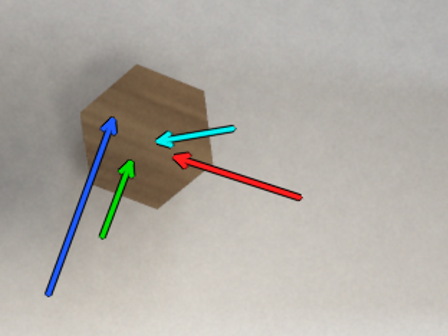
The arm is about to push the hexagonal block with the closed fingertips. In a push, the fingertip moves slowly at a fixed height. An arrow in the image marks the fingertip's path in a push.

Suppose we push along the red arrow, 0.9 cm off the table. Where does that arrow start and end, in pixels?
From [299, 197] to [175, 157]

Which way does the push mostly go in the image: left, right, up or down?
left

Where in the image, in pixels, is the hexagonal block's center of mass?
[140, 142]

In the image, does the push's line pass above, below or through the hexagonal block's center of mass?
Through it

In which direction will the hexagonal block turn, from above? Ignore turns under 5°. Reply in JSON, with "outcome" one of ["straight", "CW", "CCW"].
{"outcome": "straight"}
